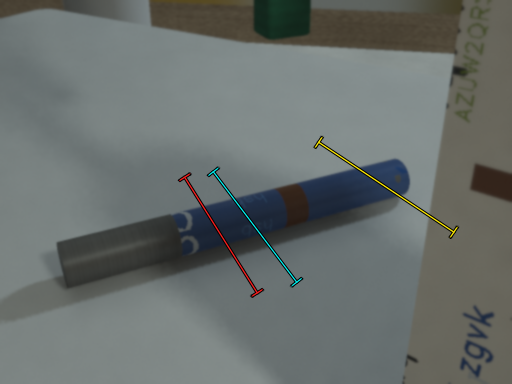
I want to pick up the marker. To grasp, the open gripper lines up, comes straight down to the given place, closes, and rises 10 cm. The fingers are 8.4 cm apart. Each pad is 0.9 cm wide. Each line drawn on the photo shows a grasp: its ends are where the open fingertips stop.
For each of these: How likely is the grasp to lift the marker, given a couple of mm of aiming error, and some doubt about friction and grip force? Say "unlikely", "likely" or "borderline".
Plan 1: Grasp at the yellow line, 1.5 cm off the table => unlikely
